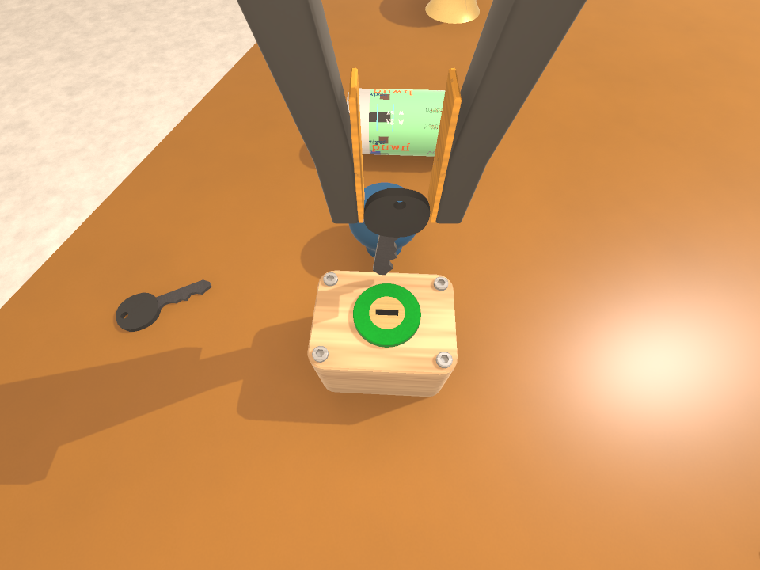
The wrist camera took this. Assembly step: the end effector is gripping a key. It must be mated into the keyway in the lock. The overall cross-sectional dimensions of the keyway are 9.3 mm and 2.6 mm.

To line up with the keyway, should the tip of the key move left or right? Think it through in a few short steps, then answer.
Leading end at (382, 272), keyway at (387, 312)
Gap along the axis ≈ 2.5 mm
Pushed straight in, it lands at (382, 275)
Its miss has a component of 5.3 px left
Scale that way ≈ 2.36 px/mm
Offset = 5.3 / 2.36 = 2.2 mm
Answer: Right

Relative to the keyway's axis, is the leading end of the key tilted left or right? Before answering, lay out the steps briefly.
Leading end at (382, 272)
30 mm back along its center line: (392, 231)
If it were straight, that would be at (382, 228)
The difference has a component of 10.0 px right
At about 2.83 px/mm, that's 10.0 / 2.83 = 3.5 mm
Its rear end leans asin(3.5 / 30) = 7° that way, so its leading end points left
Answer: Left

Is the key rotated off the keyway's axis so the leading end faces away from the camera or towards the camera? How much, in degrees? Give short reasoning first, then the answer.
If it were straight, the key would be seen about 31° from end-on
It's seen about 30° from end-on
Its rear end leans 31 - 30 = 1° towards the camera, so its leading end points away from the camera
Answer: 1 deg away

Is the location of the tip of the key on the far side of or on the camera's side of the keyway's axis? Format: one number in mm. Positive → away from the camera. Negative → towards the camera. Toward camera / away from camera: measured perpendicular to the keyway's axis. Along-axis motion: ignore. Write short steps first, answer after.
Leading end at (382, 272), keyway at (387, 312)
Gap along the axis ≈ 2.5 mm
Pushed straight in, it lands at (382, 275)
Its miss has a component of 36.4 px away from the camera
Scale that way ≈ 2.09 px/mm
Offset = 36.4 / 2.09 = 17.4 mm
Answer: 17.4

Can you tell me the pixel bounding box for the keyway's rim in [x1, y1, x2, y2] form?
[375, 309, 398, 315]

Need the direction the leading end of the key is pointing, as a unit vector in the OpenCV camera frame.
[-0.11, 0.46, 0.88]
